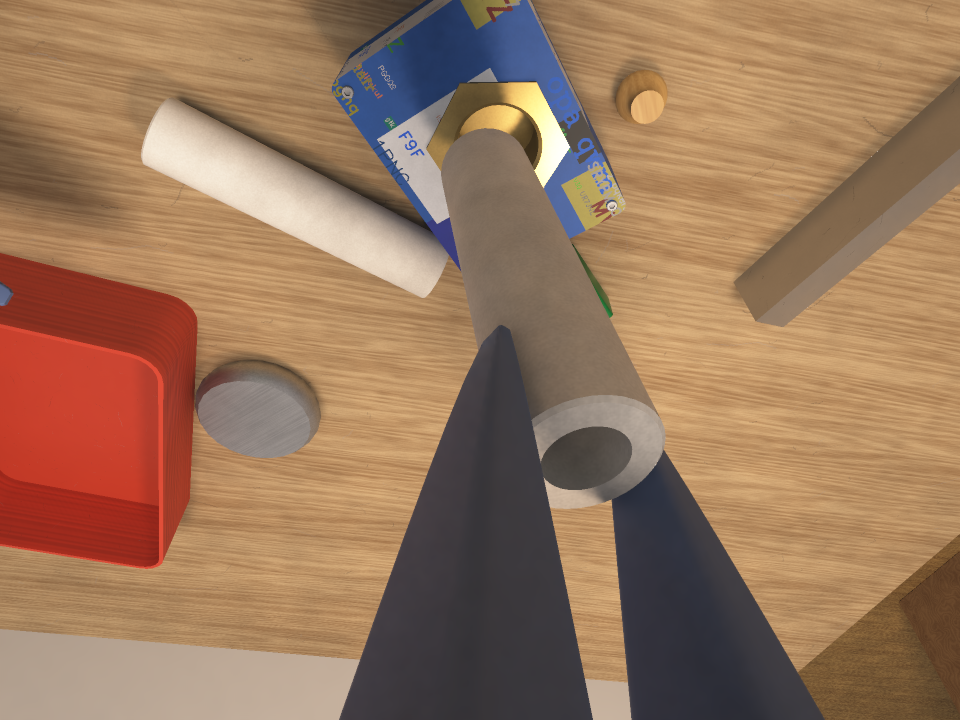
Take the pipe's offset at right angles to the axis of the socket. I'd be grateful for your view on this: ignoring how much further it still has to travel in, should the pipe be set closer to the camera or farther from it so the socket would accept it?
farther
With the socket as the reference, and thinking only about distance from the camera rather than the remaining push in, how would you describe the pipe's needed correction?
Further from the camera
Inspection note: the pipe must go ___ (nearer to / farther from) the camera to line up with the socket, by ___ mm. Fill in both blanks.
Farther from, 3.5 mm
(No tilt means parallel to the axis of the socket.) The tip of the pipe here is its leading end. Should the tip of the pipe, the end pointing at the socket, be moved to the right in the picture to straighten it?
Yes
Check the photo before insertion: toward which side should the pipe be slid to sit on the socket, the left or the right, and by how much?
The right, 5.2 mm
